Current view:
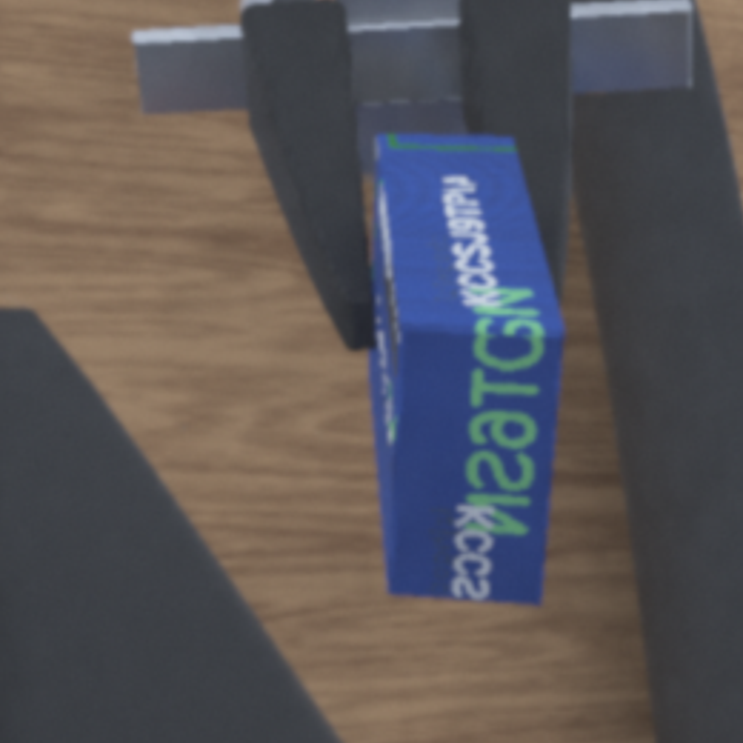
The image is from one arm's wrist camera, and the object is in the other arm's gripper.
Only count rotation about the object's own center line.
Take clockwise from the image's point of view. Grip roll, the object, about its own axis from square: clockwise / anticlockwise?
clockwise
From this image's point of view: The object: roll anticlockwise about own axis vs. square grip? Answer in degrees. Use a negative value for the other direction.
-5
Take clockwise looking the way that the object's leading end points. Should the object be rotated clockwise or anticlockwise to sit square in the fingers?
clockwise
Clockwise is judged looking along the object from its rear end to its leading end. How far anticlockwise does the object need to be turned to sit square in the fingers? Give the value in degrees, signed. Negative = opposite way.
-5
